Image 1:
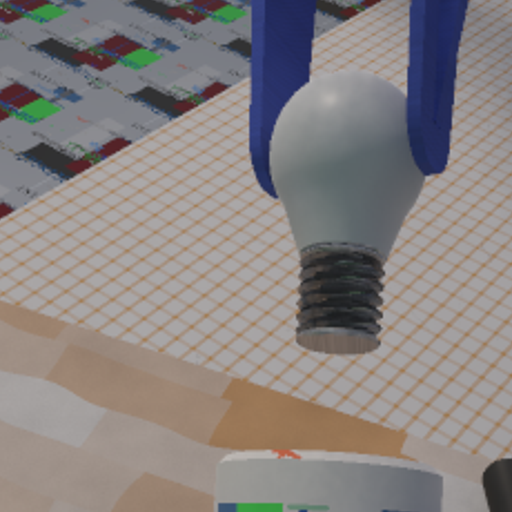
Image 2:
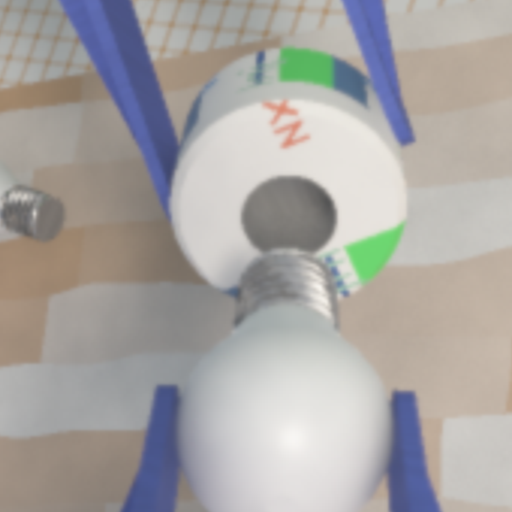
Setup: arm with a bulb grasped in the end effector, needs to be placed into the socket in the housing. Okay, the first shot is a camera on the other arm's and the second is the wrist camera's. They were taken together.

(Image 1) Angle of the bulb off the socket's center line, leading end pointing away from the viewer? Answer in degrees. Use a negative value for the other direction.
0.0
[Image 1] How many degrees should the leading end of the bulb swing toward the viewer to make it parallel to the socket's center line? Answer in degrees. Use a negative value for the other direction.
0.0
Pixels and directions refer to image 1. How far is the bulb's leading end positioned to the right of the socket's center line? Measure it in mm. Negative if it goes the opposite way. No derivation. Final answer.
0
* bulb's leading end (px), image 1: (337, 345)
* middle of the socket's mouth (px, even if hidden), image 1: (330, 464)
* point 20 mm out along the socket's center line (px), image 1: (336, 361)
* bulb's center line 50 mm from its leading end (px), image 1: (352, 89)
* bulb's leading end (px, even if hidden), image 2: (287, 289)
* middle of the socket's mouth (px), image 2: (289, 218)
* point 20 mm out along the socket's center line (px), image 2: (287, 279)
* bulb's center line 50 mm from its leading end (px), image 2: (282, 500)
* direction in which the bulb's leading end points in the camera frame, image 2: [0.04, -0.62, 0.78]
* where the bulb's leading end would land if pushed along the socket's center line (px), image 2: (289, 218)
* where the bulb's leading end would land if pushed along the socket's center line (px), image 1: (330, 464)
